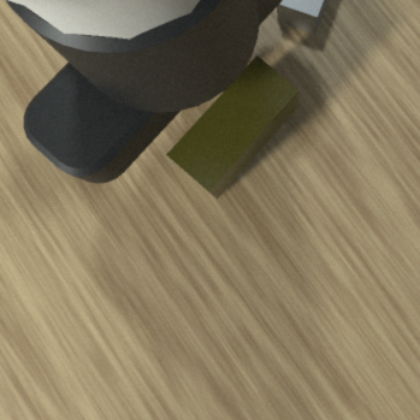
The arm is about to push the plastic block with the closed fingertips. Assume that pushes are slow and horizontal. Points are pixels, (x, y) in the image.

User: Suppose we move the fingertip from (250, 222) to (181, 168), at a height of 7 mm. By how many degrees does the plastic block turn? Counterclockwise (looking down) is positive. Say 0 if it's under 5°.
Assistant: -46
